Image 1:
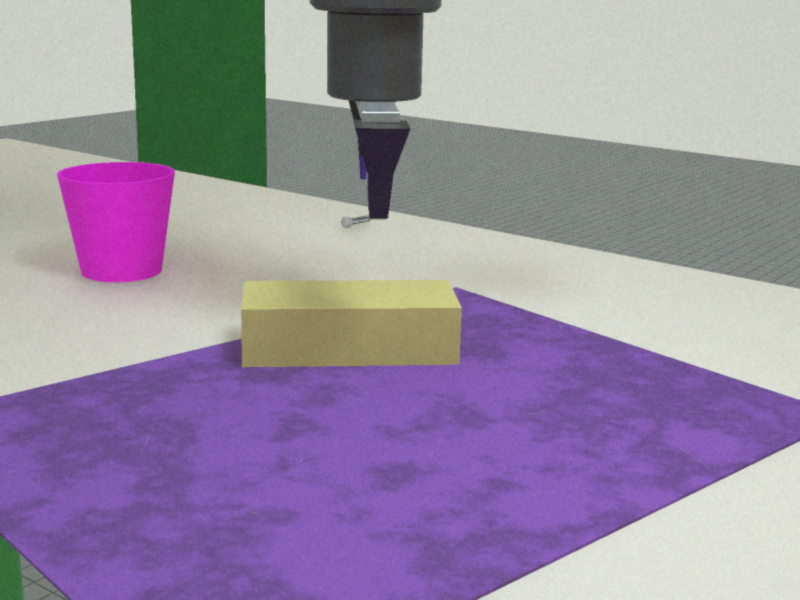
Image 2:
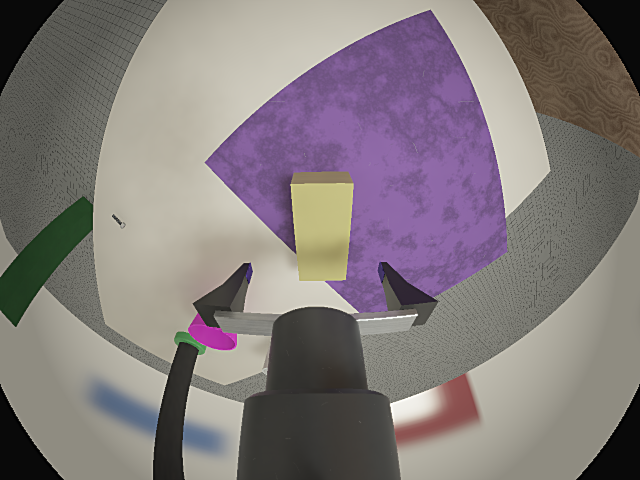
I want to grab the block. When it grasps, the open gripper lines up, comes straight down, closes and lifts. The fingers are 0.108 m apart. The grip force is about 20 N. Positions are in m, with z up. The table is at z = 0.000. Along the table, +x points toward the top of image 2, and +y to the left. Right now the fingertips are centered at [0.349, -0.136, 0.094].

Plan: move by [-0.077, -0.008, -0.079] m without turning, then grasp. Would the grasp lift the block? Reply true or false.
true

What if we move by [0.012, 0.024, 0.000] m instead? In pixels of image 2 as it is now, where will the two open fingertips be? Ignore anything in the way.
[223, 256] and [352, 256]

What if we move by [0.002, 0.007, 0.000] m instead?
[243, 264] and [371, 264]

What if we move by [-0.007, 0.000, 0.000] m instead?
[253, 272] and [377, 271]

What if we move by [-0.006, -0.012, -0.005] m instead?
[268, 267] and [389, 266]

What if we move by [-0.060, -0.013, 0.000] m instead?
[276, 309] and [380, 307]

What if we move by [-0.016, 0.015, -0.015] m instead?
[243, 268] and [356, 268]

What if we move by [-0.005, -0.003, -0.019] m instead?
[260, 256] and [375, 256]

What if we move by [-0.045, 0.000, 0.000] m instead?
[261, 300] and [370, 299]
